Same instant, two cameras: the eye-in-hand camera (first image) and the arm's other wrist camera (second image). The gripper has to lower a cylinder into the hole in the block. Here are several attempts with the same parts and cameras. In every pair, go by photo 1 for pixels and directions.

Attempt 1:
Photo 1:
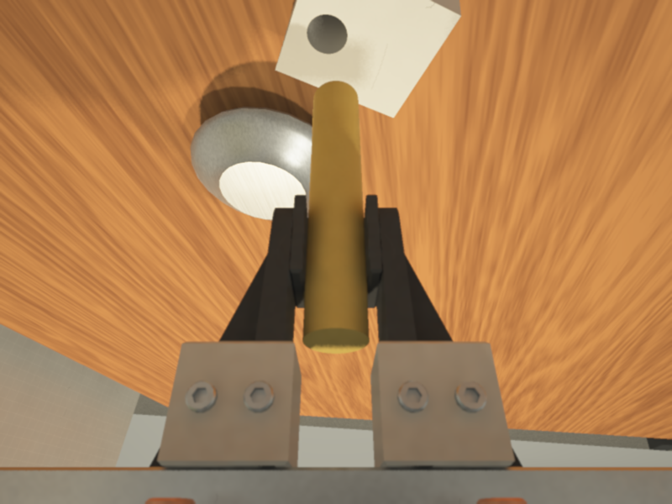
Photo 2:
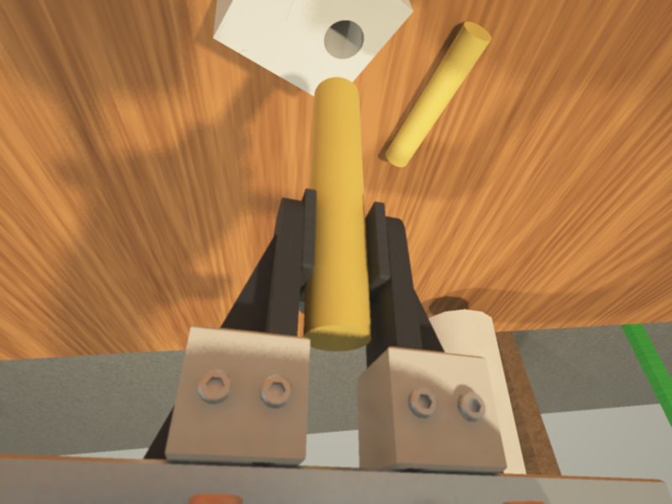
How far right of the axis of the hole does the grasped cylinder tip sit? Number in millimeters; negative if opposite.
5.4
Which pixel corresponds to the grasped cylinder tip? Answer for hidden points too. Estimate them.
(335, 100)
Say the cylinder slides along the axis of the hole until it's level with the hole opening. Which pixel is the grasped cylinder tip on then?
(345, 37)

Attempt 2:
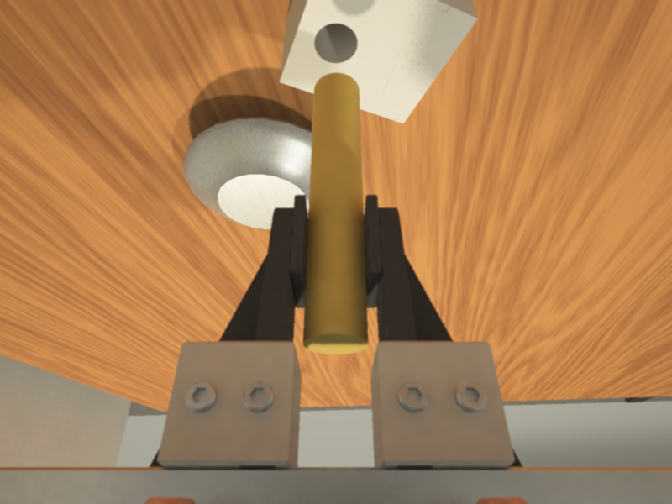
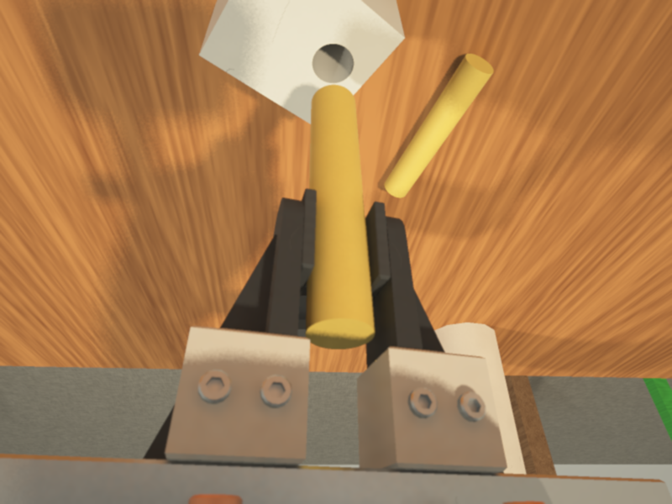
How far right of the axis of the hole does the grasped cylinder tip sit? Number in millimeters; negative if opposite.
0.3
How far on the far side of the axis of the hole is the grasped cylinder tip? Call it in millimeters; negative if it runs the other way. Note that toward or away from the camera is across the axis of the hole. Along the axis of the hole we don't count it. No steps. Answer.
0.0
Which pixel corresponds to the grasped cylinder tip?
(336, 92)
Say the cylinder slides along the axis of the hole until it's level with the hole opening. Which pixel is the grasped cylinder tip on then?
(336, 44)

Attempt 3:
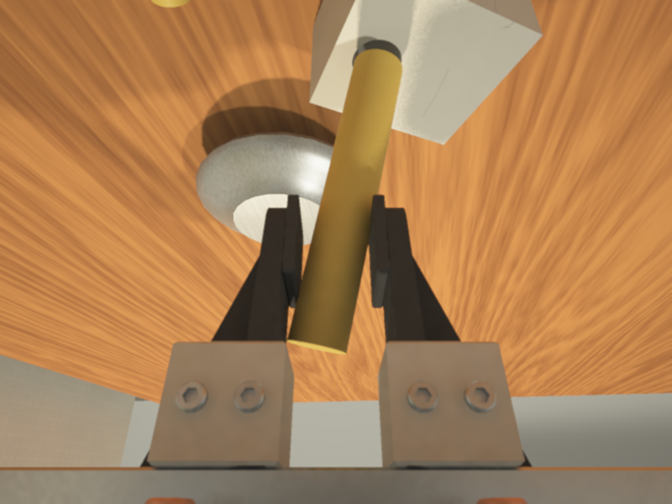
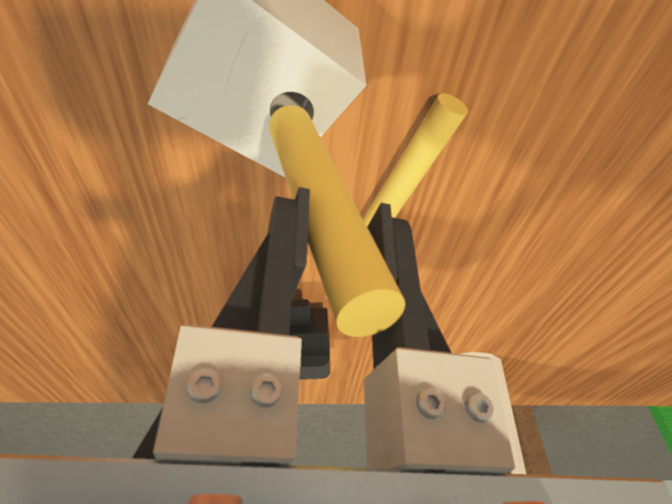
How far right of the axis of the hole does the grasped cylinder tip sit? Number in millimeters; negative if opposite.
0.2
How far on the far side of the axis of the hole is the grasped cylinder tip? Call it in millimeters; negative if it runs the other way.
-1.6
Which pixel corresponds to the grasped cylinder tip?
(378, 68)
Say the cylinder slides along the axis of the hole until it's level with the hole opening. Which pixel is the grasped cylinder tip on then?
(377, 56)

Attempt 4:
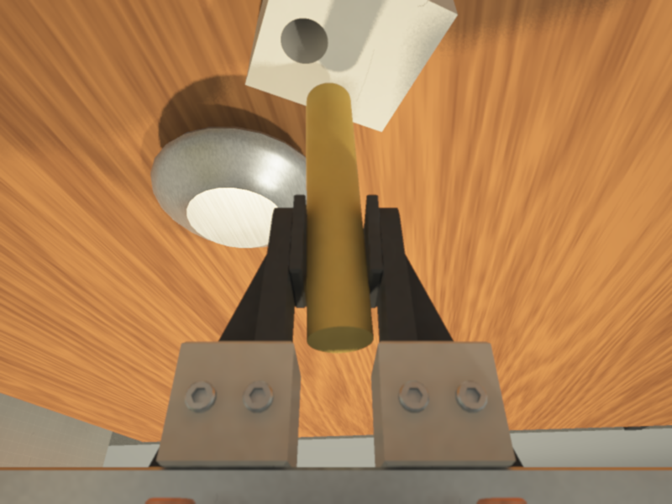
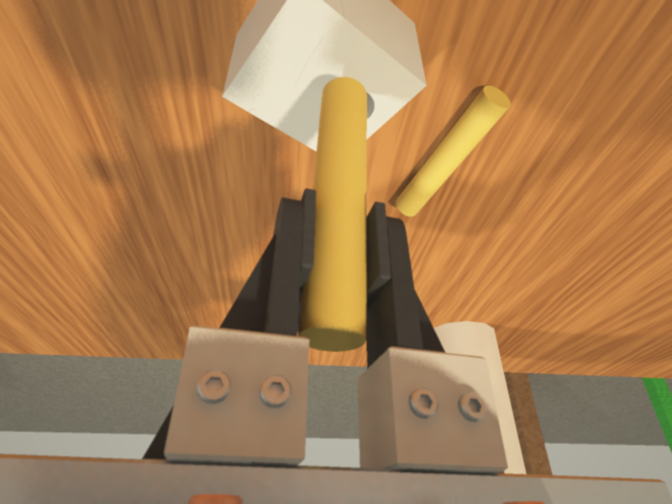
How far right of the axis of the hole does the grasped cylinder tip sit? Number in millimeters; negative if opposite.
6.8
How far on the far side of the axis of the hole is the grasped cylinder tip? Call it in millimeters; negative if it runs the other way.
9.5
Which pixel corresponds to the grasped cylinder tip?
(328, 102)
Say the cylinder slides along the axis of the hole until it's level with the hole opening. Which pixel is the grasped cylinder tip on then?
(329, 77)

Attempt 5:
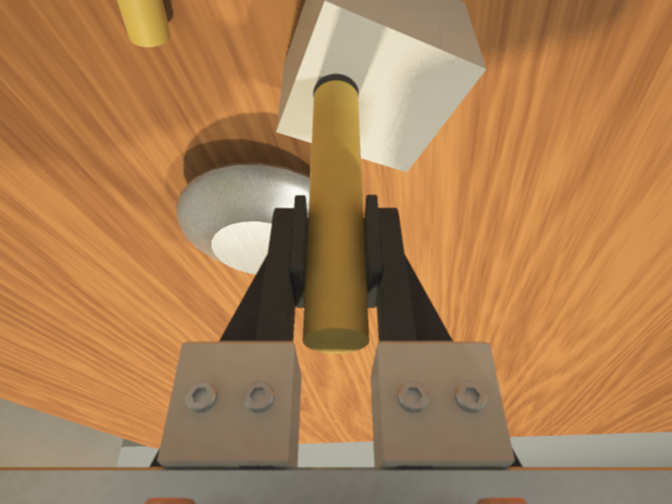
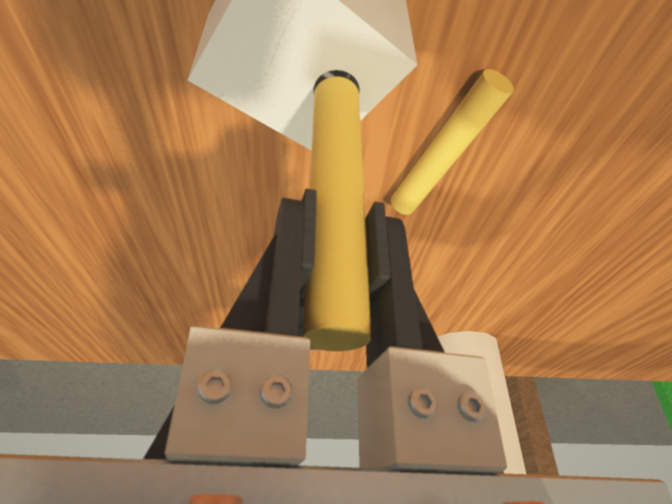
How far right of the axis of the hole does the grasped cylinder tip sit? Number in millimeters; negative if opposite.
0.0
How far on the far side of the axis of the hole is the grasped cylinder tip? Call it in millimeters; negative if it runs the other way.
0.0
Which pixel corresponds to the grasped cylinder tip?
(335, 100)
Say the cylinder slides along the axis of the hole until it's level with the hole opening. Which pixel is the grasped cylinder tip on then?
(335, 94)
